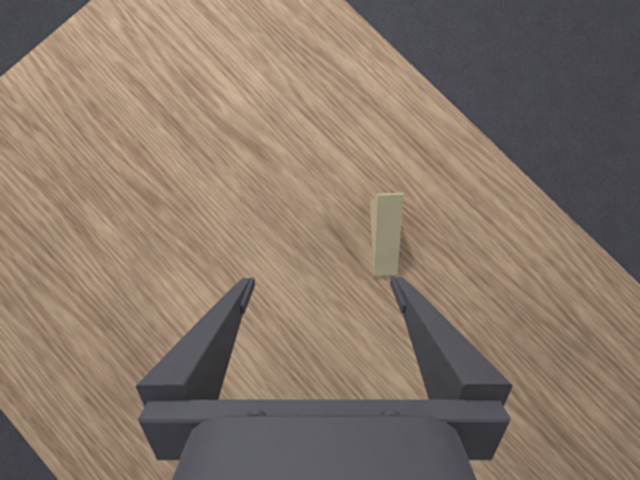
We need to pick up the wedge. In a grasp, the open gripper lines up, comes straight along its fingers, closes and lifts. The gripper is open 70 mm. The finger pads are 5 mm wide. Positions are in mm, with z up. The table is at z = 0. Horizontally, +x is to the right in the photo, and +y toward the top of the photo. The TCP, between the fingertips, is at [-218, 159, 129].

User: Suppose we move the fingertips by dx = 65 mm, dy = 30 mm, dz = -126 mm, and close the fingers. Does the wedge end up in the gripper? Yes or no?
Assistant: Yes

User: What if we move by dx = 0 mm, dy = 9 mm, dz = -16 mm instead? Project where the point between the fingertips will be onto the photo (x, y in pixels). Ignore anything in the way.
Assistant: [322, 263]
